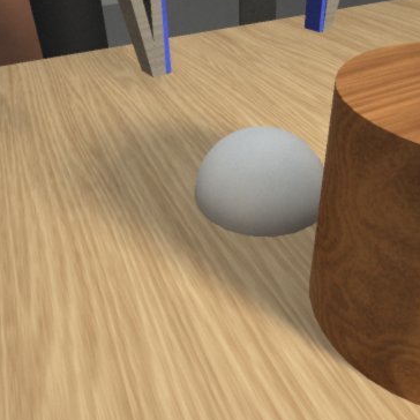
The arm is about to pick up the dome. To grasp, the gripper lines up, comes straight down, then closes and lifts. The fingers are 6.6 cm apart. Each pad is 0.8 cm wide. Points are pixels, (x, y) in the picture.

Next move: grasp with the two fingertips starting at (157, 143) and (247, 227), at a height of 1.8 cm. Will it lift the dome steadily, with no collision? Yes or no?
No
